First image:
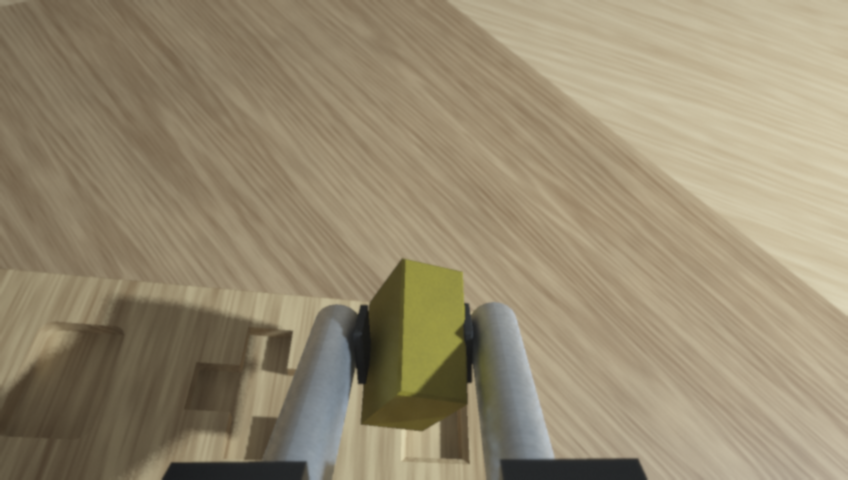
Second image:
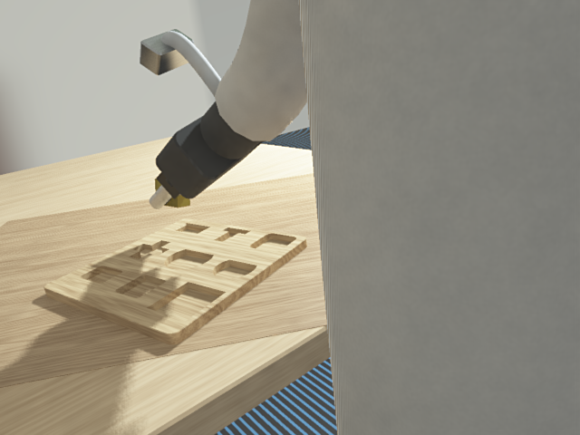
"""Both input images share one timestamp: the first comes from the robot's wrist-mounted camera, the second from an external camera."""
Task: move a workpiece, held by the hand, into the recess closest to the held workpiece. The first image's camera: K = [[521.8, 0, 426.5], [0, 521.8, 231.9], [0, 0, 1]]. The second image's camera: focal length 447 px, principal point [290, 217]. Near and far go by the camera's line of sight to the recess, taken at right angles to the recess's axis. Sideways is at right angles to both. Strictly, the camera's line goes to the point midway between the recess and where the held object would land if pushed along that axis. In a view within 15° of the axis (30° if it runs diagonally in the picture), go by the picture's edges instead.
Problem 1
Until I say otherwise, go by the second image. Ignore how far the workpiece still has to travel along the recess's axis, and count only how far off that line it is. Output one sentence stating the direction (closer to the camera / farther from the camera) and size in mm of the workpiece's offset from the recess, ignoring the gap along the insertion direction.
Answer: The workpiece is 15 mm closer to the camera.
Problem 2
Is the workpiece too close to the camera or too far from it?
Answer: Too close
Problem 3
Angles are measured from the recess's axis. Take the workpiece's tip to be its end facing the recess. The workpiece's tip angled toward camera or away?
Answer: toward
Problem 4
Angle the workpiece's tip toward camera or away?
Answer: away
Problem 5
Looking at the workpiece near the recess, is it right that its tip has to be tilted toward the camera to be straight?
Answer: No
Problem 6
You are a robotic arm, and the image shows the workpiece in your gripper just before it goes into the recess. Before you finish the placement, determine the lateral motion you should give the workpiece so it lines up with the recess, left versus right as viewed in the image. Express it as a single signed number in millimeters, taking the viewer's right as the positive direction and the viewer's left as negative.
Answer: +15 mm
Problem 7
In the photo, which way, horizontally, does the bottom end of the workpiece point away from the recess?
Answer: Left
